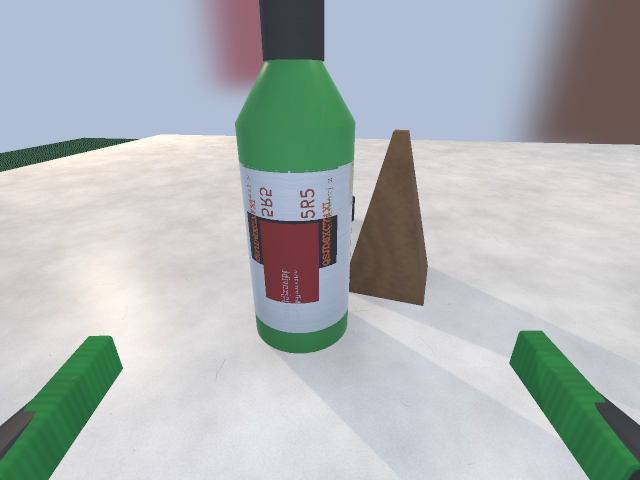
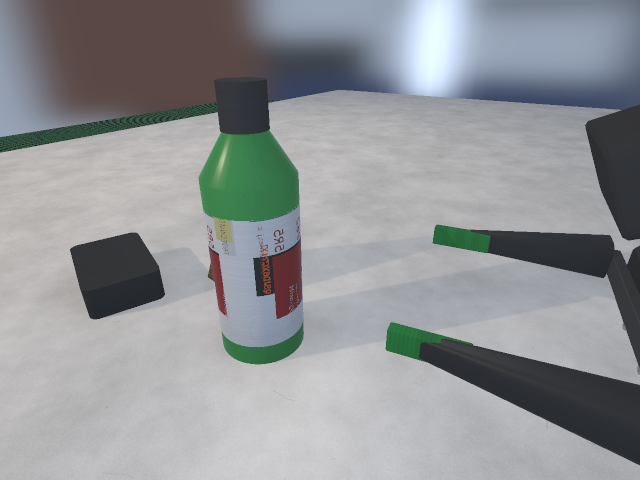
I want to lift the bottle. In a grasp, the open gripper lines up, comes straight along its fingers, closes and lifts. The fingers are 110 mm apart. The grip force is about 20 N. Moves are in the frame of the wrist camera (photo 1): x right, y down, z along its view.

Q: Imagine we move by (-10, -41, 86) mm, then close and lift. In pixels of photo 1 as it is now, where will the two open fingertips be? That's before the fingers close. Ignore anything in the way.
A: (197, 221) and (401, 219)

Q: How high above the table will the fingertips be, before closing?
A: 73 mm

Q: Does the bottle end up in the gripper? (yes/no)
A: yes
